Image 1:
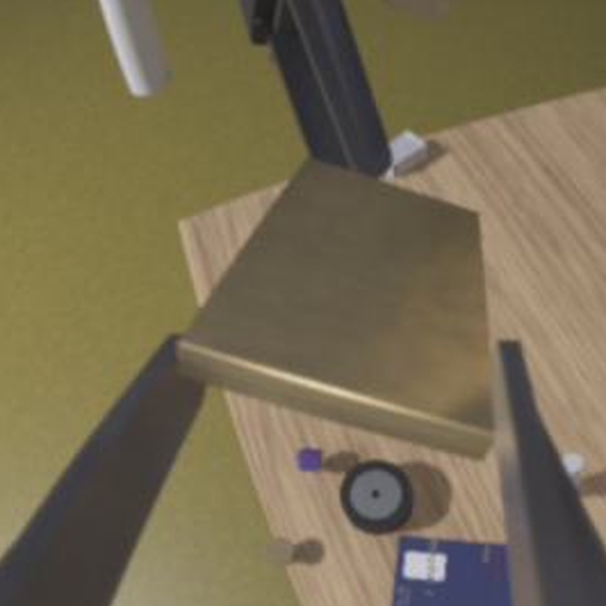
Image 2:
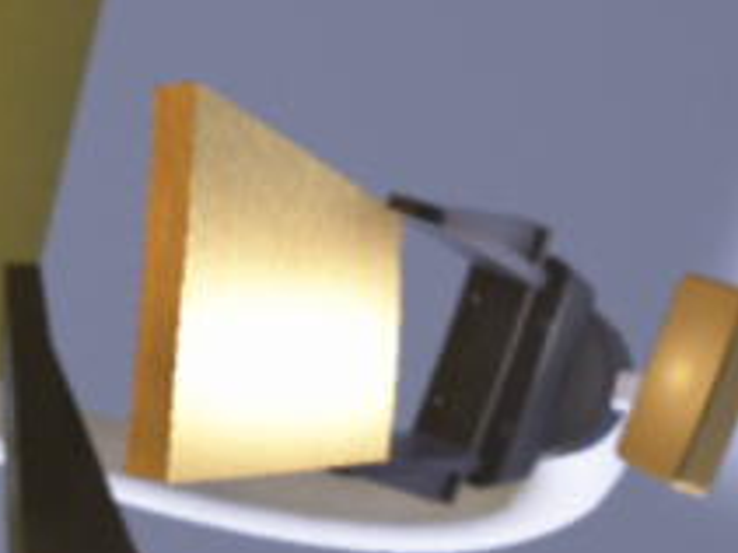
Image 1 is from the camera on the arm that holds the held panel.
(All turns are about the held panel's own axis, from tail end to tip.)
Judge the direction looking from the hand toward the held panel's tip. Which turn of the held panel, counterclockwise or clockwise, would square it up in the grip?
Counterclockwise
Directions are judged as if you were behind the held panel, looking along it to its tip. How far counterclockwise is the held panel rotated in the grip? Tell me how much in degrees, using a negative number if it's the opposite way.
-18
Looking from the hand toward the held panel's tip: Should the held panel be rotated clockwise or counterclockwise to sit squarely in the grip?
Counterclockwise
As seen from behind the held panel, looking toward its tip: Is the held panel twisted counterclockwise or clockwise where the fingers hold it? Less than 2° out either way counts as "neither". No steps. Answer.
Clockwise
